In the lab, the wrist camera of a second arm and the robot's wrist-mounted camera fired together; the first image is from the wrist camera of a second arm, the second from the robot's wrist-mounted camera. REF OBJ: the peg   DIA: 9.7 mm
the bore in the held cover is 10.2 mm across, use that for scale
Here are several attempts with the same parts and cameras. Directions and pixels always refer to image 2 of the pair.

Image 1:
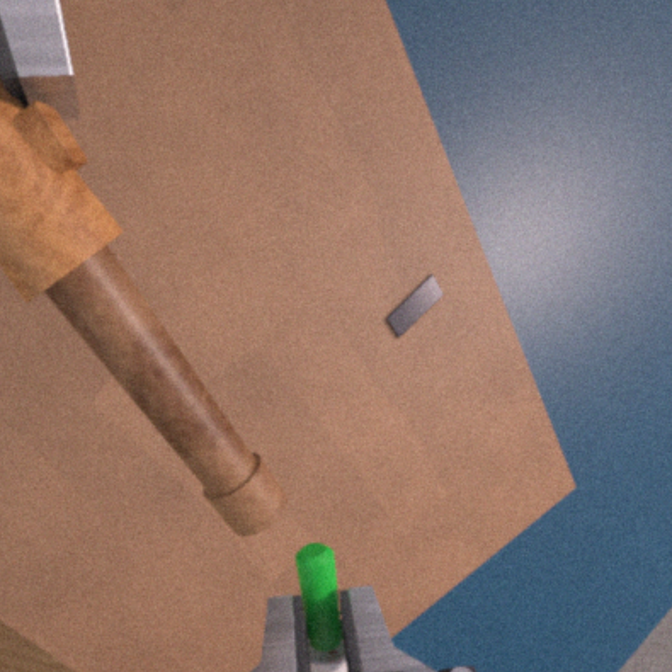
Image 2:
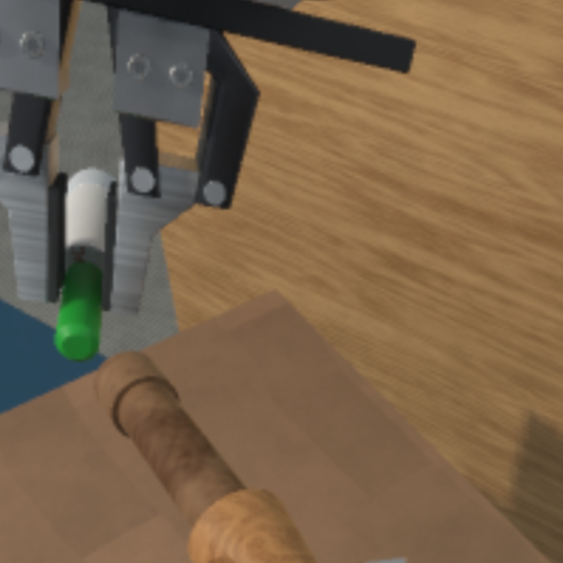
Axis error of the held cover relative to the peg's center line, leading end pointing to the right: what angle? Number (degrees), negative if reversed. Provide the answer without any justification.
-21
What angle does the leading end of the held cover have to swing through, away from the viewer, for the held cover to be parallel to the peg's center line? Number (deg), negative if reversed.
-7
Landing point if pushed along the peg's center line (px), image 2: (127, 351)

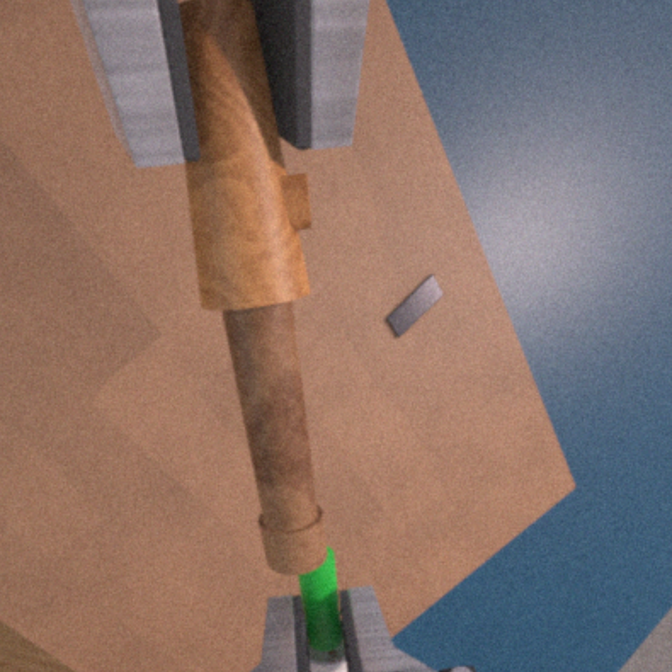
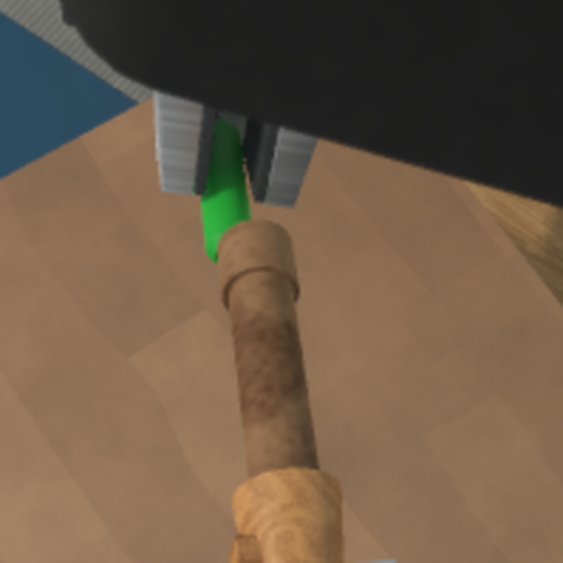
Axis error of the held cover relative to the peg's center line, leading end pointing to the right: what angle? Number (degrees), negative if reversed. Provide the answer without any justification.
0
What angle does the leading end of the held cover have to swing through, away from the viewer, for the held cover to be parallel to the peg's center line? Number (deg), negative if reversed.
0
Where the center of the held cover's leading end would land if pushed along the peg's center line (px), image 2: (254, 247)

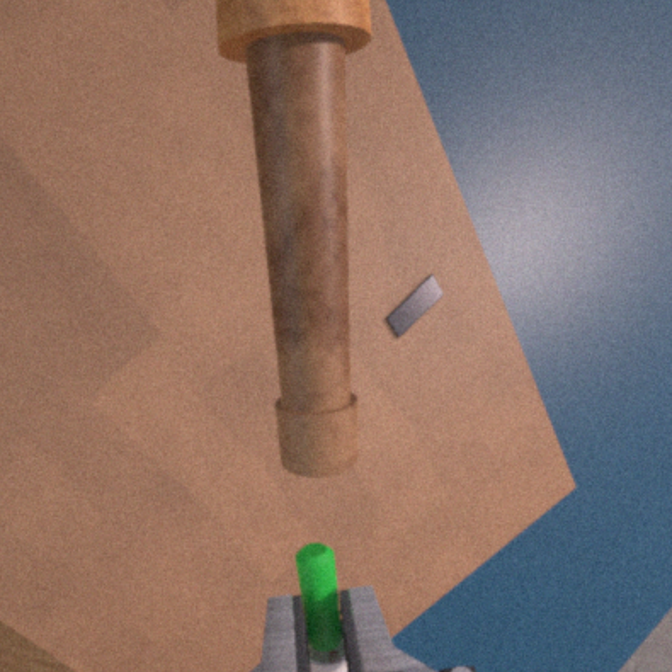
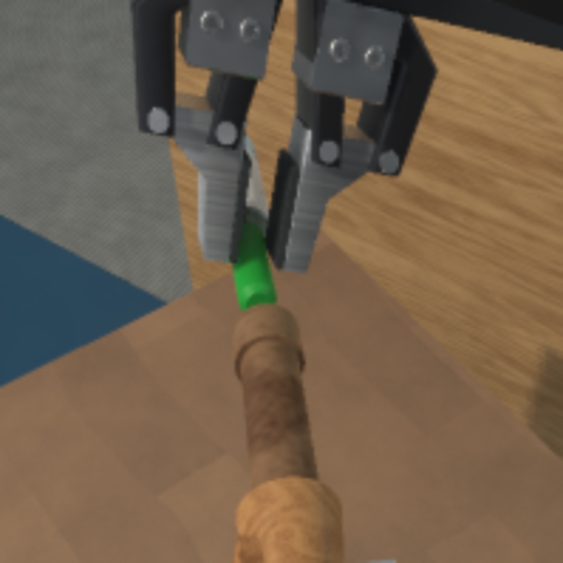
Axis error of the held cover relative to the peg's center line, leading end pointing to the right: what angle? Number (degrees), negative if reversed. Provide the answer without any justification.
2
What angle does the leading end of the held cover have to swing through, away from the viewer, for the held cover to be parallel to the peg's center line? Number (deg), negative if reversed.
-1
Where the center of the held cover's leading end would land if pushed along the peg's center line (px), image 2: (252, 264)
